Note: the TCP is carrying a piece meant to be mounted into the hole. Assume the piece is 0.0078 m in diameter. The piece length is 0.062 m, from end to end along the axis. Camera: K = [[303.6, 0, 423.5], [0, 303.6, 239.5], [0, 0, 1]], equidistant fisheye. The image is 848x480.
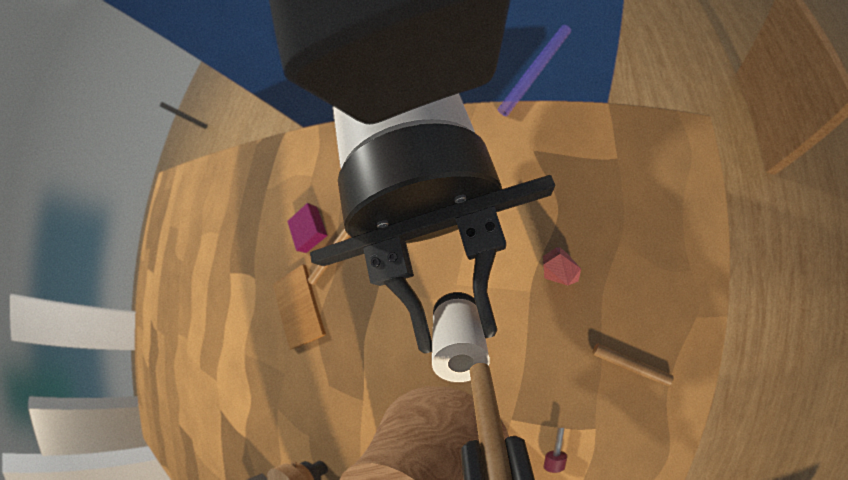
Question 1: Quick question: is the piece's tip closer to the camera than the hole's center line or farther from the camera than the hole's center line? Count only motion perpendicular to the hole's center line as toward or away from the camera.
Farther

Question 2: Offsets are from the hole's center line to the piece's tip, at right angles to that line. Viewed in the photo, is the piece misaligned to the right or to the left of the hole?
Right

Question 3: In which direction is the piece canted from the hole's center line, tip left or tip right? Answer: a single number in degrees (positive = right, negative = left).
-1
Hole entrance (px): [461, 363]
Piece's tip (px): [479, 368]
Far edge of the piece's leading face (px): [479, 373]
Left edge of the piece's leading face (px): [471, 369]
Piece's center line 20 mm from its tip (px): [486, 409]
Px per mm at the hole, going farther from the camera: 1.8
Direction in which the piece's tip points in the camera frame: [0.01, -0.38, 0.92]
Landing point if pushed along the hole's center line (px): [478, 364]
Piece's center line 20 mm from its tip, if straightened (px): [485, 410]
